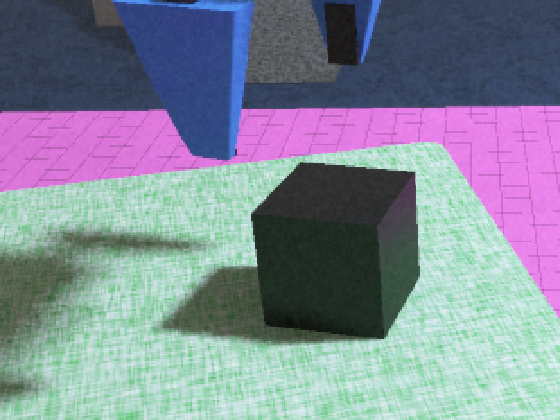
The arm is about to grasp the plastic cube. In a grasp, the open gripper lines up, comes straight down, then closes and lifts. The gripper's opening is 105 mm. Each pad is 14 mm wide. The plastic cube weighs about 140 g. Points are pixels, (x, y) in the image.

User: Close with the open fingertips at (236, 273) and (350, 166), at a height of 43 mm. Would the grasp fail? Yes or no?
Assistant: No
